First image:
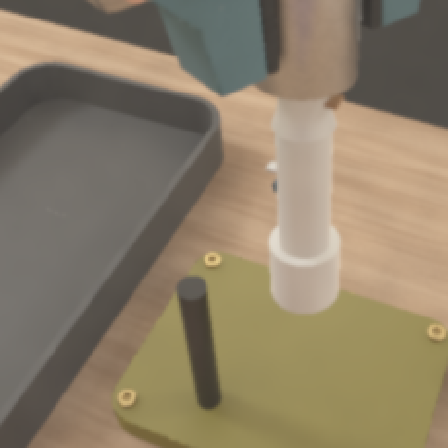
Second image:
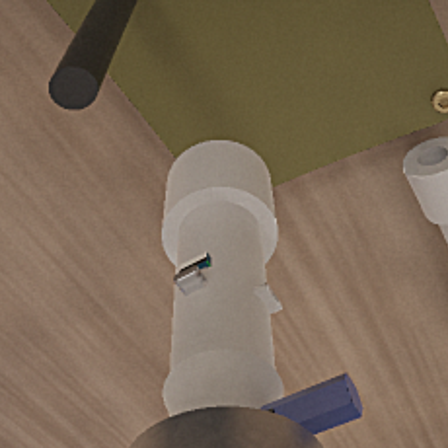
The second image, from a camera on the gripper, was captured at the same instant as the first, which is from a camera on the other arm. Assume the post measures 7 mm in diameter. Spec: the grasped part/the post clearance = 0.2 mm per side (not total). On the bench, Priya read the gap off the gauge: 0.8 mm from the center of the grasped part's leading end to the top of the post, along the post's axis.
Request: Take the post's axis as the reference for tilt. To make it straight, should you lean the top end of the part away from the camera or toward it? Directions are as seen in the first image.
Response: toward
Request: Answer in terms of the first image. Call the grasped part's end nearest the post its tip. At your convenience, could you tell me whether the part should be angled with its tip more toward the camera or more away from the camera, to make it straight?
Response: Away
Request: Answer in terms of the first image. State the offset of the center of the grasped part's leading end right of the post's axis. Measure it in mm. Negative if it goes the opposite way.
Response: 25.4
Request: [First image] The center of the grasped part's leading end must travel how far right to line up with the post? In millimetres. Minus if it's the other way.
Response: -25.4
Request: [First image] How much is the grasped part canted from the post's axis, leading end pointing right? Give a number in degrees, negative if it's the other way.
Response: 0.5
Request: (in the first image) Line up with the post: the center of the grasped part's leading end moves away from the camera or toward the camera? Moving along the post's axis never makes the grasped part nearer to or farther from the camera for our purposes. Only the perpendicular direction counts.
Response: Away
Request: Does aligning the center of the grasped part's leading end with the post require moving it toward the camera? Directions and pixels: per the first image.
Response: No
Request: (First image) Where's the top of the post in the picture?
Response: (191,287)
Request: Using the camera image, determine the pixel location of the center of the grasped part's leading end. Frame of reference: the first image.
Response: (304,289)
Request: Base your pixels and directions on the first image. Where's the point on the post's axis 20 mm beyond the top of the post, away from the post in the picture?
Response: (182,227)
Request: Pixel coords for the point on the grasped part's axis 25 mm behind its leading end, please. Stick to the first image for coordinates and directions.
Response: (304,204)
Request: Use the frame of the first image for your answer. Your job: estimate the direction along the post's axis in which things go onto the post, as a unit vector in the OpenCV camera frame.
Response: [0.02, 0.71, 0.71]
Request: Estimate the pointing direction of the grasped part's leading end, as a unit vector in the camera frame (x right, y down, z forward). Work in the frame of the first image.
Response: [0.03, 0.77, 0.64]
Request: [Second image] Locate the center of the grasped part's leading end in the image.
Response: (218,184)
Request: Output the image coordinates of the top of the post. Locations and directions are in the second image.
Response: (73,88)
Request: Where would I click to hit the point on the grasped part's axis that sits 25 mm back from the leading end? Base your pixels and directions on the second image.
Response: (220,280)
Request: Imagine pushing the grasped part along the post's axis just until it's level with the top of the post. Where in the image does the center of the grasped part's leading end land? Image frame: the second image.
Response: (219,181)
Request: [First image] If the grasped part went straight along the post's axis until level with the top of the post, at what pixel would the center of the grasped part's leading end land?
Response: (304,291)
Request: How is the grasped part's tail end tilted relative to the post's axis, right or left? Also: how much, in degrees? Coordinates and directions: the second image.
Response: Right, 1.1°
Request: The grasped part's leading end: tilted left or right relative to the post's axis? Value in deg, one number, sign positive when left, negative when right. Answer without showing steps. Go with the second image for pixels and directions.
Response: 1.1
